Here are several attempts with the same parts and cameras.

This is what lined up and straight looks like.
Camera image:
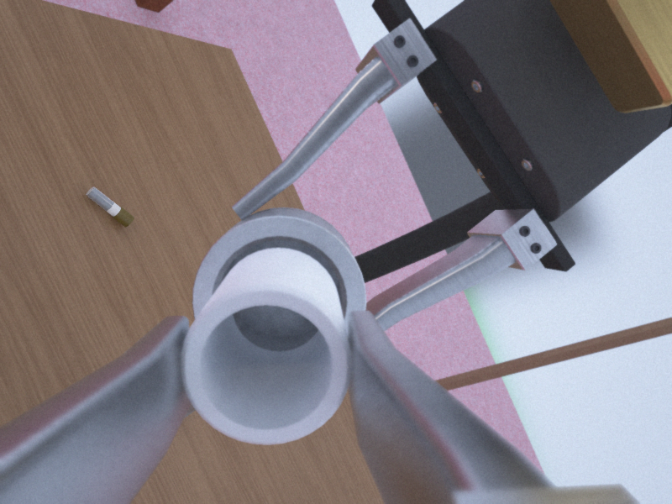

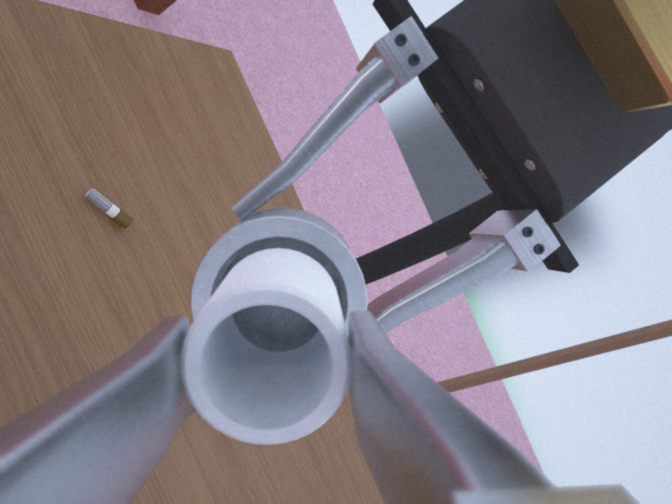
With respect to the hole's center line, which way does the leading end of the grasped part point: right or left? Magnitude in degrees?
0.1° left
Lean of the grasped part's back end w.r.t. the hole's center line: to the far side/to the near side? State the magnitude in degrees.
0.0°
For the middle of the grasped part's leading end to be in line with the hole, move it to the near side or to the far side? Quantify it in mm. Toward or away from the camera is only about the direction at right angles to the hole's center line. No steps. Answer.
0 mm
